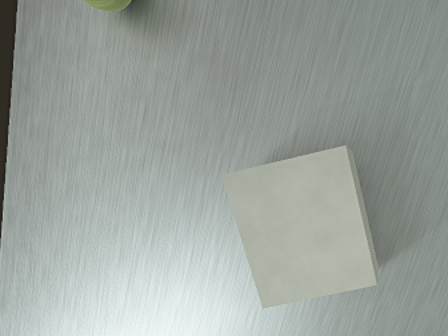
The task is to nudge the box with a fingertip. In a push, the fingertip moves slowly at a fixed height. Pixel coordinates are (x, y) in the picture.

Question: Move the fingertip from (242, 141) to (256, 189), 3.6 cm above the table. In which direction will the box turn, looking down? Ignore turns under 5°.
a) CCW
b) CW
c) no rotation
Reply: a

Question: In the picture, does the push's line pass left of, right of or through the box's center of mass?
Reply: Left of it

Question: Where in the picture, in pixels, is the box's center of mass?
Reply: (309, 227)

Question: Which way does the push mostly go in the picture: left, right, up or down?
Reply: down
